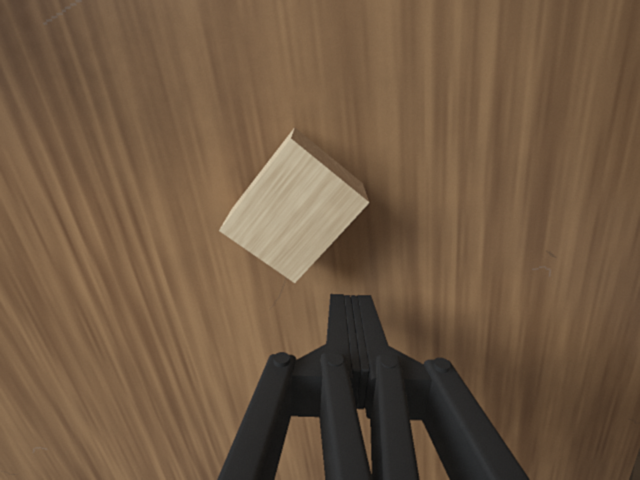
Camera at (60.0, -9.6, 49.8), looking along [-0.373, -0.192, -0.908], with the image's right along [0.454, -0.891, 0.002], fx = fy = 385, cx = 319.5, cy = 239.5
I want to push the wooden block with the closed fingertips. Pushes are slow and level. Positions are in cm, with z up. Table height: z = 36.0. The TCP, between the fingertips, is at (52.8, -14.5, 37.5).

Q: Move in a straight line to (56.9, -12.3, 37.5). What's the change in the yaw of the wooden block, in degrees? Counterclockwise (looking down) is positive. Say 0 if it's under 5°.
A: 31

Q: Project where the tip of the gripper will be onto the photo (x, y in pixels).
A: (350, 195)

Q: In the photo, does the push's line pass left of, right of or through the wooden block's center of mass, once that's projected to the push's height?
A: Right of it

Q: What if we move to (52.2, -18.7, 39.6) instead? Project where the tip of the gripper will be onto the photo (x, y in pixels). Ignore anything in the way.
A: (447, 400)
